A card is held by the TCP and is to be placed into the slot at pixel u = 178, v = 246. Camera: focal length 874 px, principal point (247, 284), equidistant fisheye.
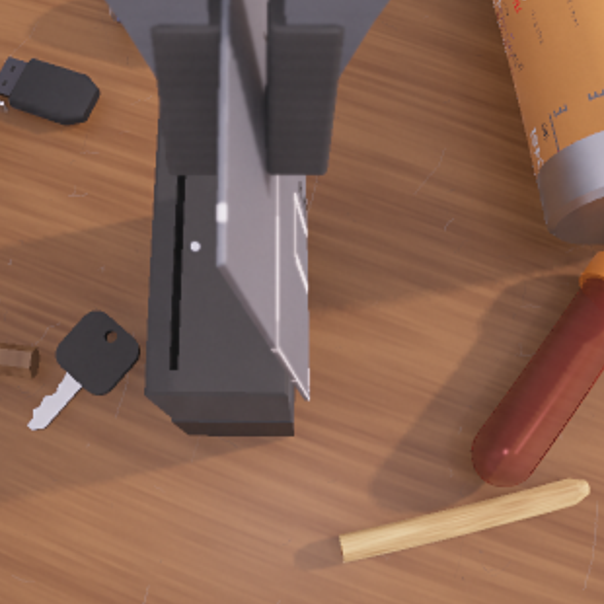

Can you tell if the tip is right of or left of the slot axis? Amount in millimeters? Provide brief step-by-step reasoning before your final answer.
Tip at (305, 266), slot at (178, 246)
Gap along the axis ≈ 14.8 mm
Pushed straight in, it lands at (305, 286)
Its miss has a component of 114.5 px right
Scale that way ≈ 4.59 px/mm
Offset = 114.5 / 4.59 = 24.9 mm
=> right, 24.9 mm
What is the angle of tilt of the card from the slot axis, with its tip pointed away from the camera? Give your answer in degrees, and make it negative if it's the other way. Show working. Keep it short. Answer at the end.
If it were straight, the card would be seen about 17° from end-on
It's seen about 19° from end-on
Its top leans 19 - 17 = 2° away from the camera, so its tip points towards the camera
=> -2
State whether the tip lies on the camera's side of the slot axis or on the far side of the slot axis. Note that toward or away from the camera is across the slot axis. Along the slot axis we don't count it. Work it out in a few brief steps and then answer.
Tip at (305, 266), slot at (178, 246)
Gap along the axis ≈ 14.8 mm
Pushed straight in, it lands at (305, 286)
Its miss has a component of 68.5 px towards the camera
Scale that way ≈ 4.37 px/mm
Offset = 68.5 / 4.37 = 15.7 mm
=> camera's side
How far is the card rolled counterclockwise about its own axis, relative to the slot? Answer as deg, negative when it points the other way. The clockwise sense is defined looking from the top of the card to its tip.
1
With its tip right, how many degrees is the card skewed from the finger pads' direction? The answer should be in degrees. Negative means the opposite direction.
9
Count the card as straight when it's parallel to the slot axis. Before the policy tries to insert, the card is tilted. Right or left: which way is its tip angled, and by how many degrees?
Right, 5 degrees
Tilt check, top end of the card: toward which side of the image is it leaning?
Left
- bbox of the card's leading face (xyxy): [301, 150, 309, 393]
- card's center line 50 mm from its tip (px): (270, 163)
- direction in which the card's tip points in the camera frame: [0.16, 0.28, 0.95]
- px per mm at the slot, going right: 4.5
